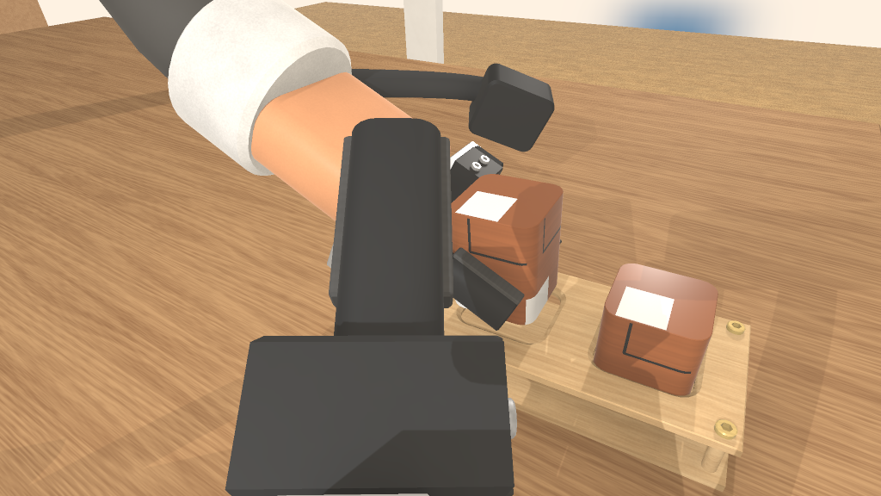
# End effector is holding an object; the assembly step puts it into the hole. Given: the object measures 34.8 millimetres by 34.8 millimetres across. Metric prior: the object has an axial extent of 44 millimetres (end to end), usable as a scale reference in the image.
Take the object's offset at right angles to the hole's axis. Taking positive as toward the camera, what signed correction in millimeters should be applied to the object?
-1.6 mm

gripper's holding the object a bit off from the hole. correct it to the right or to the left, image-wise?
to the right

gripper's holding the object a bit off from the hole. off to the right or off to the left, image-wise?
to the left

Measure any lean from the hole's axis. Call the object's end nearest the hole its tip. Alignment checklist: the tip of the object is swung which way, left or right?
right
